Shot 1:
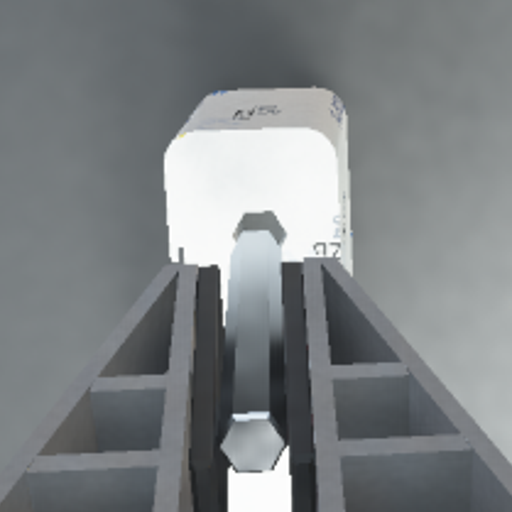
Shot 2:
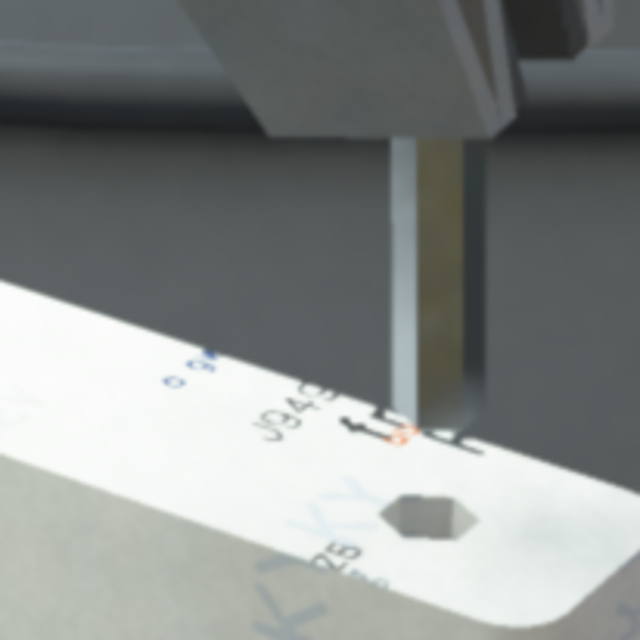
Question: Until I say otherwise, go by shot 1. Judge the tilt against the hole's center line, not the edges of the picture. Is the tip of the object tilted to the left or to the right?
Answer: The tip is tilted to the left.
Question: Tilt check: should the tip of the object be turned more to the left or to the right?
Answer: right
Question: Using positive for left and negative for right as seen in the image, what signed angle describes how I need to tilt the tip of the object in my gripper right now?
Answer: -6°
